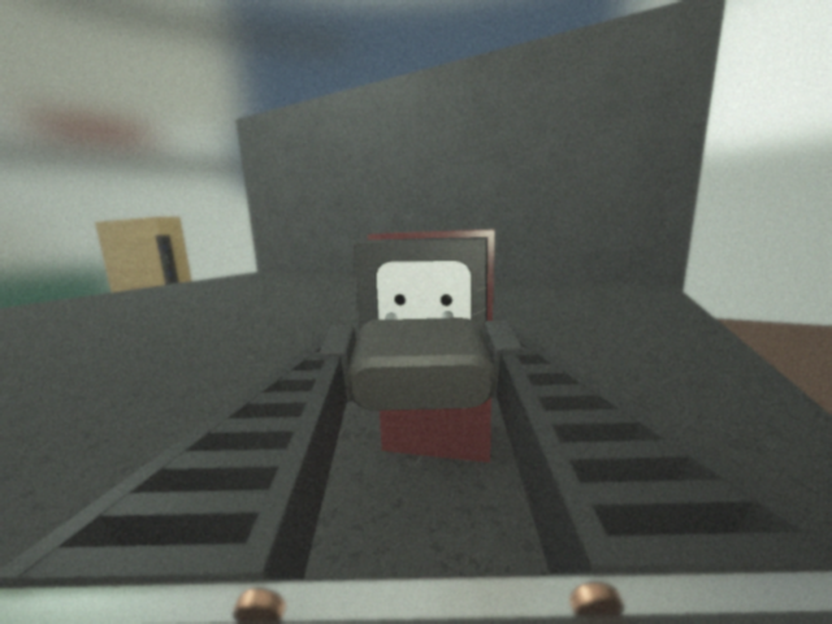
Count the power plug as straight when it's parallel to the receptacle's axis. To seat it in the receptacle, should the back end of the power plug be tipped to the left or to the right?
left
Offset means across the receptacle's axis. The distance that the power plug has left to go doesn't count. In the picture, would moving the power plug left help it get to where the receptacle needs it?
Yes
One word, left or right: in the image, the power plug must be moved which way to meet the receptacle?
left
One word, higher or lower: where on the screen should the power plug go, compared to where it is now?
higher
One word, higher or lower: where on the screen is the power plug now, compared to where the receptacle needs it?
lower
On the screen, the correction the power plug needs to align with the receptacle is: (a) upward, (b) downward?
(a) upward
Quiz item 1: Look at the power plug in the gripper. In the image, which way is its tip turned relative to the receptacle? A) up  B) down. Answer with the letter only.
A
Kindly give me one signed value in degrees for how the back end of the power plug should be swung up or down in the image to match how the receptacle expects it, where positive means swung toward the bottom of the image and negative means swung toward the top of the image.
-13°
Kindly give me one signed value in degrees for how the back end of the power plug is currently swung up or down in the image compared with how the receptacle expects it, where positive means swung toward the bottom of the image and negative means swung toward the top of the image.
+13°
